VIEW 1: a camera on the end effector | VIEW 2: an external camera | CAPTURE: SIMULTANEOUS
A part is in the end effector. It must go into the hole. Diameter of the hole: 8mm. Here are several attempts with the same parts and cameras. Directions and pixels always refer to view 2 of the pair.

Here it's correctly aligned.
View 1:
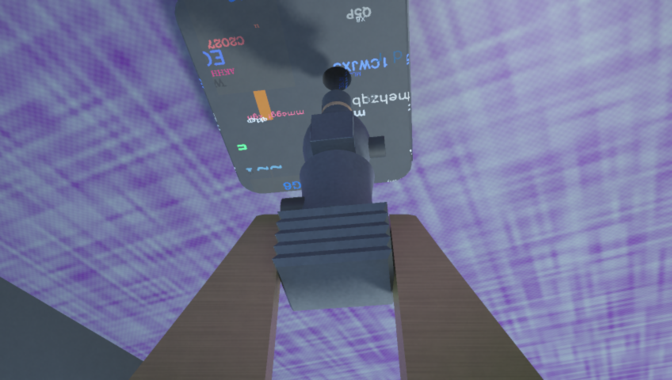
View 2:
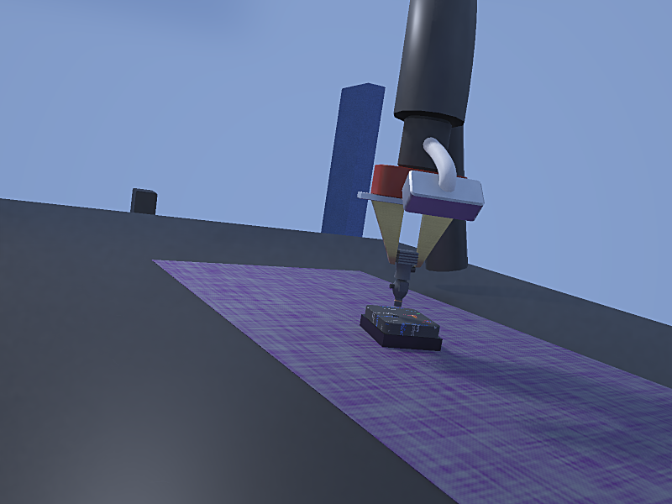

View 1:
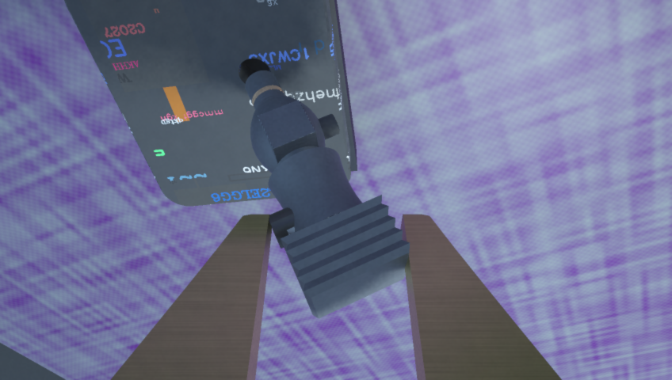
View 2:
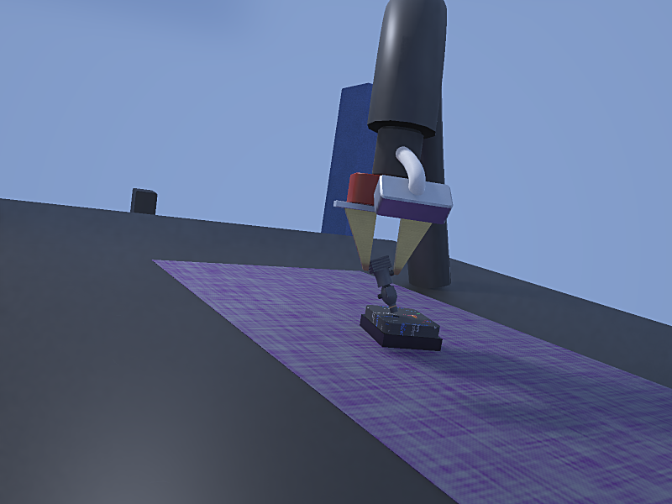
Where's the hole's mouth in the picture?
[395, 316]
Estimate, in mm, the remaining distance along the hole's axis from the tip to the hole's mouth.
3.7 mm

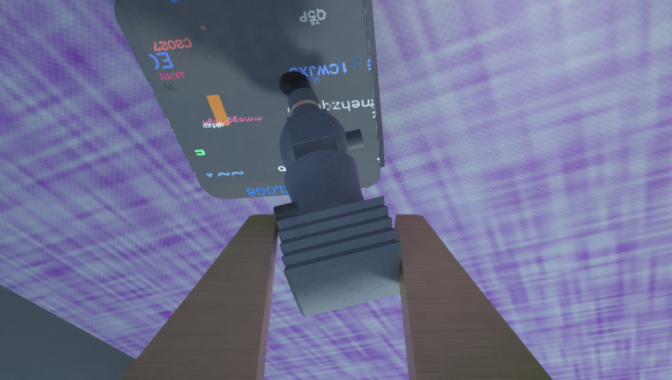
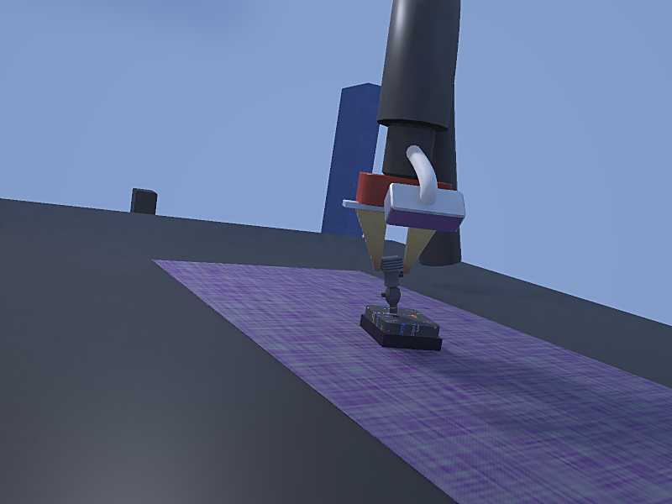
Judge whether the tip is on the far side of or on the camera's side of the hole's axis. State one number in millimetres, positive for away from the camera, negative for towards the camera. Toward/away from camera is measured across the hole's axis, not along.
2.1
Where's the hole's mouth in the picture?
[395, 316]
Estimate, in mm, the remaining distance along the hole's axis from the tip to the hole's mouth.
2.6 mm

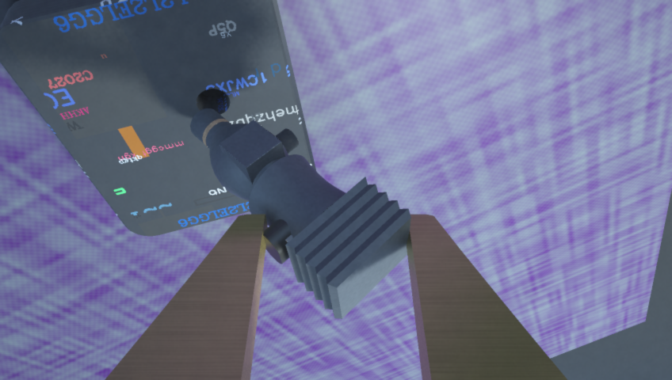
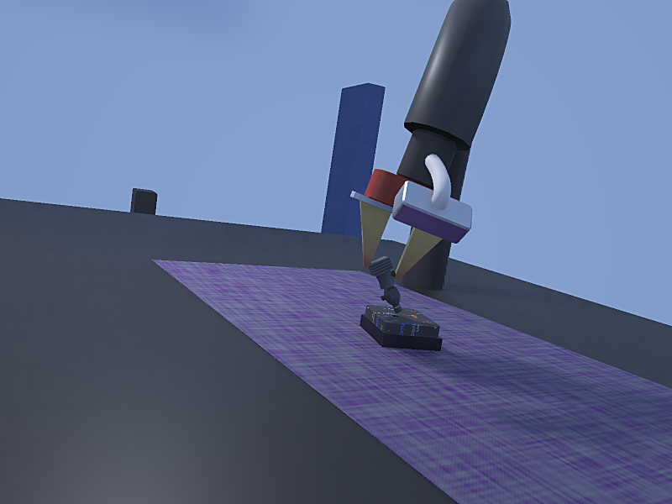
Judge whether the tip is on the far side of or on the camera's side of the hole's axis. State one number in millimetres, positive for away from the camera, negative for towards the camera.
2.6
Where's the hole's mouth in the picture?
[395, 316]
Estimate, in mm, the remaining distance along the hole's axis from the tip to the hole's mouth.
4.6 mm
